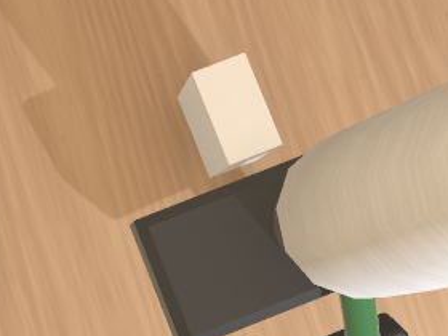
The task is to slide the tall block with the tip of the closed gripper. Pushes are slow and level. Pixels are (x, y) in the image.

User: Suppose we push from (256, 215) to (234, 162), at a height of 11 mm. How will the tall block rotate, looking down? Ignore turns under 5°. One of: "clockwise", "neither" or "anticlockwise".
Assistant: neither
